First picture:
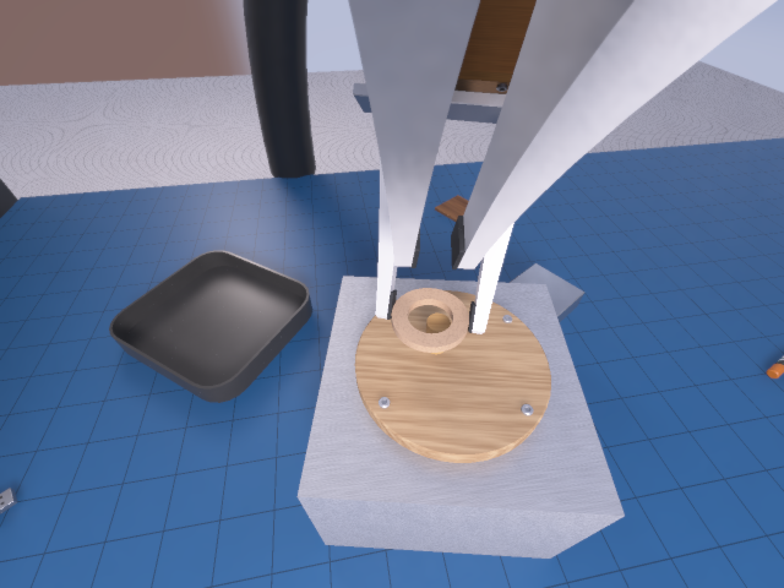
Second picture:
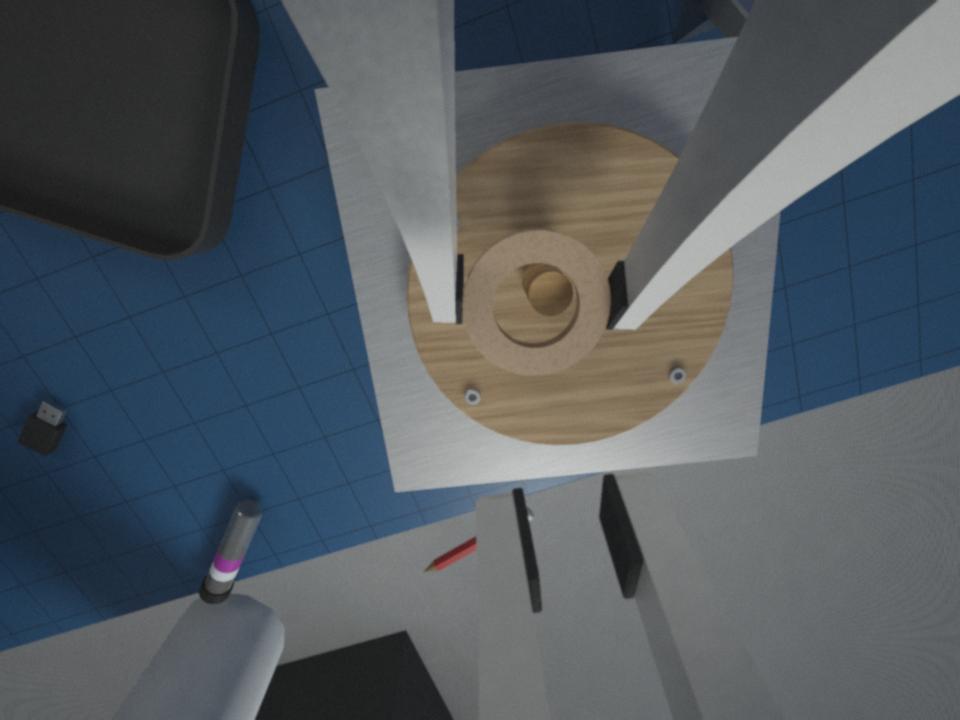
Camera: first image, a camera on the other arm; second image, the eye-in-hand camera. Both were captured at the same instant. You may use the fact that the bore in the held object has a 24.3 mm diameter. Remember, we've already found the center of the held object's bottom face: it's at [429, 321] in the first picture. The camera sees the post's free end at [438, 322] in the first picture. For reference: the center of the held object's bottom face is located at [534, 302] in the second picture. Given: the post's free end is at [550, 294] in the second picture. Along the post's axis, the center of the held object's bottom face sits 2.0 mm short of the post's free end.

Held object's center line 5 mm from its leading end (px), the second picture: [536, 306]
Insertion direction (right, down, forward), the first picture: [-0.01, 0.69, 0.72]
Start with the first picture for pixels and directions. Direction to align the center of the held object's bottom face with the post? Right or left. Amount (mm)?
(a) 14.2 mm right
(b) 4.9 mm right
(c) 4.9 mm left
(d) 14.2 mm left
b
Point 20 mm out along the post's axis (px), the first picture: [442, 296]
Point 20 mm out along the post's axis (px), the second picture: [562, 310]
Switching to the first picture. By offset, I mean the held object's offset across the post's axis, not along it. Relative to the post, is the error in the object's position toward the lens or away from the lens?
Toward the lens
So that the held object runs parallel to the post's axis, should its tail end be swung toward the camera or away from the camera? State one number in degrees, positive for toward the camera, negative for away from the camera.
0
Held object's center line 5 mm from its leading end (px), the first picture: [430, 315]
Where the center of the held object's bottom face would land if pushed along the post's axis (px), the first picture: [429, 323]
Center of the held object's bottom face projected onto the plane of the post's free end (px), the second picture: [533, 301]
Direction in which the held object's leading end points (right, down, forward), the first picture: [-0.01, 0.69, 0.72]
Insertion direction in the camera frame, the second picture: [-0.01, -0.33, 0.94]
